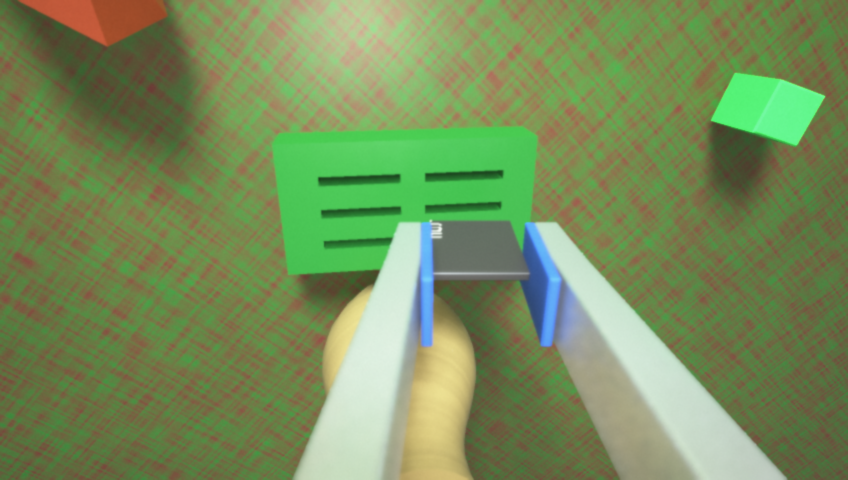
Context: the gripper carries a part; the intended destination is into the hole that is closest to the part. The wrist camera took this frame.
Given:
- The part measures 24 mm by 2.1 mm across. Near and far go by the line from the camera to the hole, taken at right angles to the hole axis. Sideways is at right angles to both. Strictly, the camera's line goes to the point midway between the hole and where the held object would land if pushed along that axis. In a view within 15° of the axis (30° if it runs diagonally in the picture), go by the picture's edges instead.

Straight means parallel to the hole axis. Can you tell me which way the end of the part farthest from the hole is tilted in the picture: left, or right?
Left

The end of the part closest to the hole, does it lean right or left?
It leans right.

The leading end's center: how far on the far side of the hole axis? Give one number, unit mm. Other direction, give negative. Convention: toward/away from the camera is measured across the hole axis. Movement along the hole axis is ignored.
1

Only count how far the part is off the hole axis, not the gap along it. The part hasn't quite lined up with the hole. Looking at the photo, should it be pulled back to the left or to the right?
It should be pulled back to the right.

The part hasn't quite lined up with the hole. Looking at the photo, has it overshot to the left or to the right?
It has overshot to the left.

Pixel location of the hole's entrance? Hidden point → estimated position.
(463, 207)

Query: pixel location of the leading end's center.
(469, 223)

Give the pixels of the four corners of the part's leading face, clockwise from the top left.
(430, 220), (509, 220), (509, 226), (430, 226)

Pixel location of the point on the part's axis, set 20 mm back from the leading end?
(476, 254)

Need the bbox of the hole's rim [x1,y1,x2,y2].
[425, 201, 501, 213]

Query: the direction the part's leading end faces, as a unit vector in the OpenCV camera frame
[0.00, -0.44, 0.90]

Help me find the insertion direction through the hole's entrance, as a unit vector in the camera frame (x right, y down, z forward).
[-0.13, -0.40, 0.91]

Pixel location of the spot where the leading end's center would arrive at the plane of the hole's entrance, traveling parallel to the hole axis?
(463, 211)

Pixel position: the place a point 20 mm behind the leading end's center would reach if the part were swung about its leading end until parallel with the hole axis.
(485, 251)
